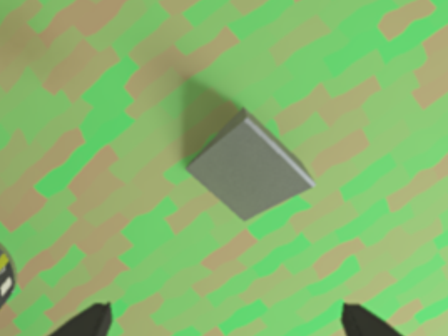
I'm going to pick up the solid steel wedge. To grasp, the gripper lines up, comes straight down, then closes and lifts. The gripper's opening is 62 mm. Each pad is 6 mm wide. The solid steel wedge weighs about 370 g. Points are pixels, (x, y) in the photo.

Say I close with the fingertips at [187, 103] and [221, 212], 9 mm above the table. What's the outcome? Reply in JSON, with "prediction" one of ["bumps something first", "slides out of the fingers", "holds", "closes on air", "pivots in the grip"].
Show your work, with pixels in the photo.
Way in: clear.
The fingers overlap it by 10 mm from their tips.
They meet a corner or a slope.
That's too steep for friction to hold.
Answer: {"prediction": "slides out of the fingers"}
